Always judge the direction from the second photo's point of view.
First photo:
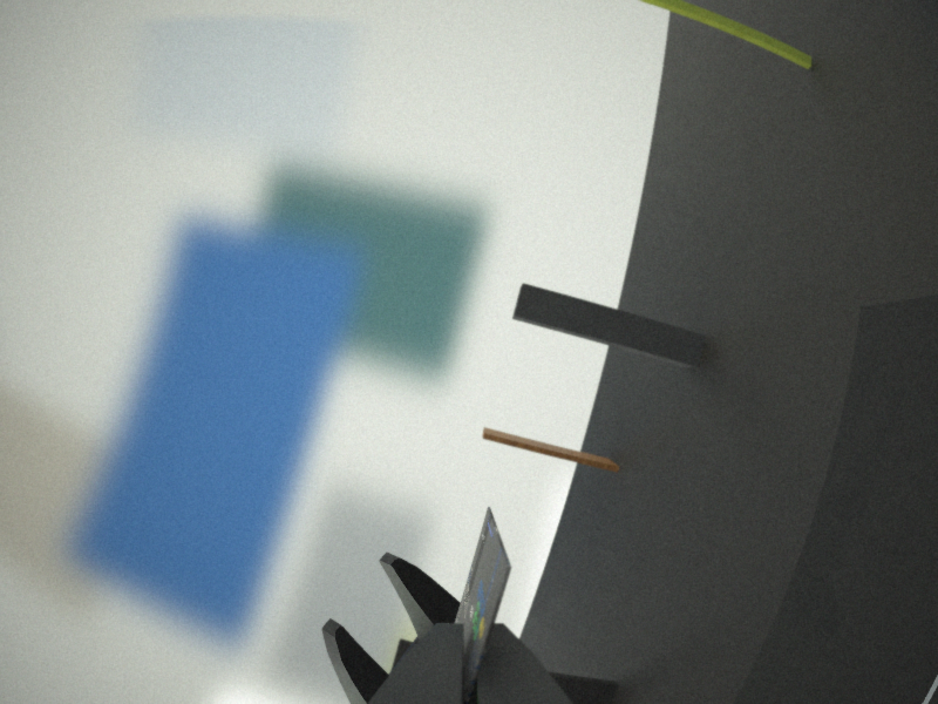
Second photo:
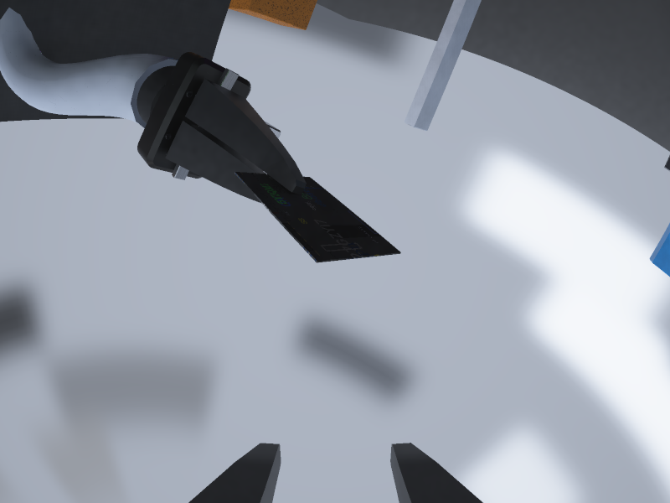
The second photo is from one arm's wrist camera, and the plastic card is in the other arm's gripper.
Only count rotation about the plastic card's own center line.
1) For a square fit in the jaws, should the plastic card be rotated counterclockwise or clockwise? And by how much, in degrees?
Clockwise, 15 degrees
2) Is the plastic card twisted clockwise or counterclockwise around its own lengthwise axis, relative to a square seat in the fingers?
Counterclockwise
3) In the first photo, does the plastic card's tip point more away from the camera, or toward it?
Away
